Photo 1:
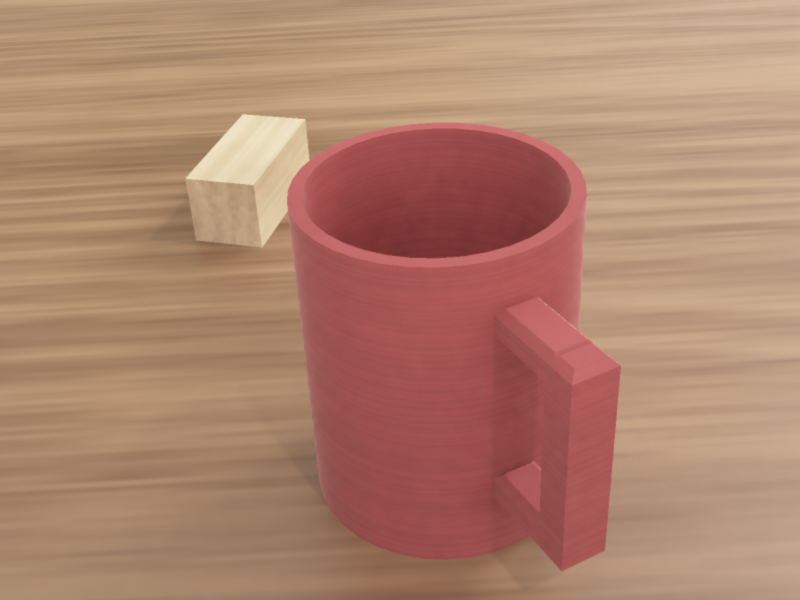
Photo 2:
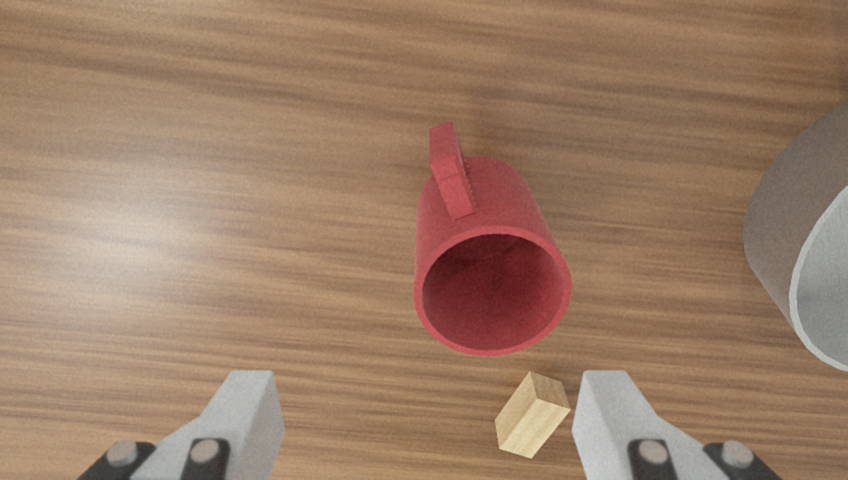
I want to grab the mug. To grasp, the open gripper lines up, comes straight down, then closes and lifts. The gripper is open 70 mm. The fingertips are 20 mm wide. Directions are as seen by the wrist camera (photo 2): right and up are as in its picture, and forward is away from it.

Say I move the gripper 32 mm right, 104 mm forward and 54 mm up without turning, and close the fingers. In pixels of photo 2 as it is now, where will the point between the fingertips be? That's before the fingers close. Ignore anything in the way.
[496, 204]

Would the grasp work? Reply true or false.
true
